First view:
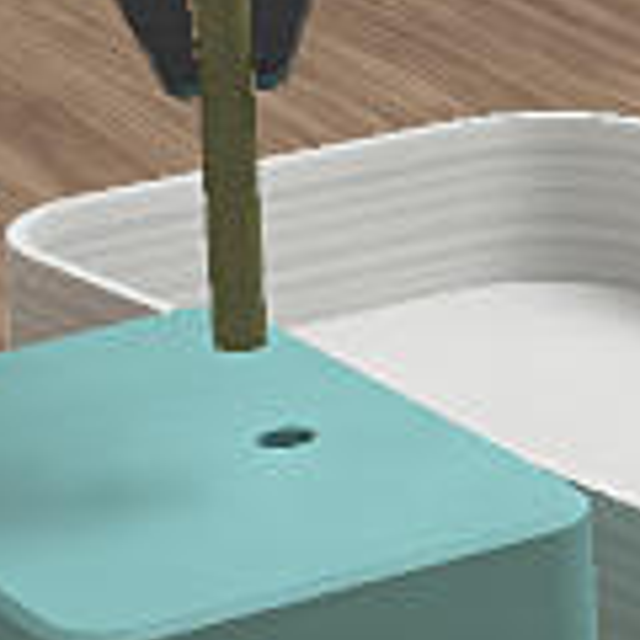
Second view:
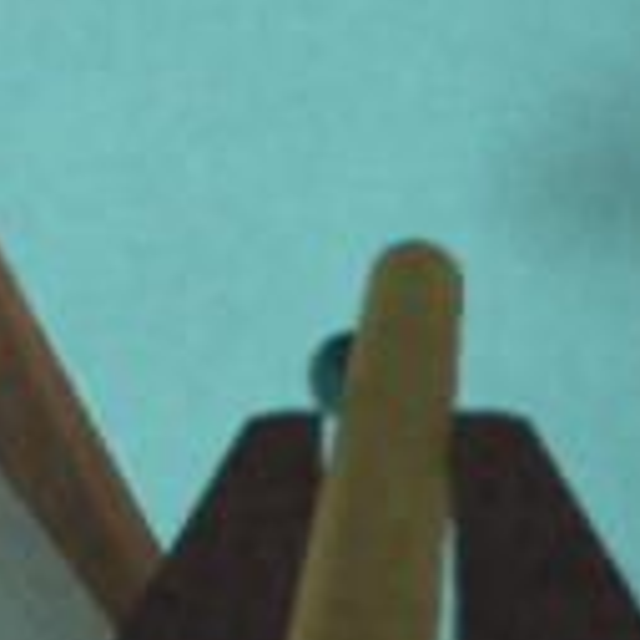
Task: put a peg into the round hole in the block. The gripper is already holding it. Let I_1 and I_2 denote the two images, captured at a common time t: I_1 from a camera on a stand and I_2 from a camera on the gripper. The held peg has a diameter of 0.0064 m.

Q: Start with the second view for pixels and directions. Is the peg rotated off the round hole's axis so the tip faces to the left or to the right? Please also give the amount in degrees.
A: right, 2°

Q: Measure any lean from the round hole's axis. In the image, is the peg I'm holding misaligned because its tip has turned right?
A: Yes

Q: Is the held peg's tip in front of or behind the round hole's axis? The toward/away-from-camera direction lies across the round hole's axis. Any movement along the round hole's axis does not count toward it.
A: in front

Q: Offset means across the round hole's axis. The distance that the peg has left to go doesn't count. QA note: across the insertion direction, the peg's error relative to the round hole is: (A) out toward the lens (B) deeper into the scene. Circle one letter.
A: A

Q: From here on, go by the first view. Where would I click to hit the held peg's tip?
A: (240, 343)

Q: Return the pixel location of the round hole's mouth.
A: (283, 436)

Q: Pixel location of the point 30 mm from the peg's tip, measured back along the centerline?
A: (226, 96)

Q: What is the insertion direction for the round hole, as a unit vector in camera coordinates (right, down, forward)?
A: [0.12, 0.92, 0.36]

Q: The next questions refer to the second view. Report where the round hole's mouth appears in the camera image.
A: (358, 378)

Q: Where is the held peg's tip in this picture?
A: (415, 286)

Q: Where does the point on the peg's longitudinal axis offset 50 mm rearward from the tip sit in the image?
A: (370, 604)

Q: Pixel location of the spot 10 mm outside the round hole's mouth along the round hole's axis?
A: (353, 424)

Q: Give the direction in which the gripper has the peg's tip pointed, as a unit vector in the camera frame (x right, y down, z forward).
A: [0.05, -0.33, 0.94]

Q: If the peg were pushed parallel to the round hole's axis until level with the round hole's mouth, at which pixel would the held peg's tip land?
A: (417, 222)

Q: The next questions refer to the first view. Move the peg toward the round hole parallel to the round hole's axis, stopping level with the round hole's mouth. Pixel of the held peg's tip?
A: (251, 474)
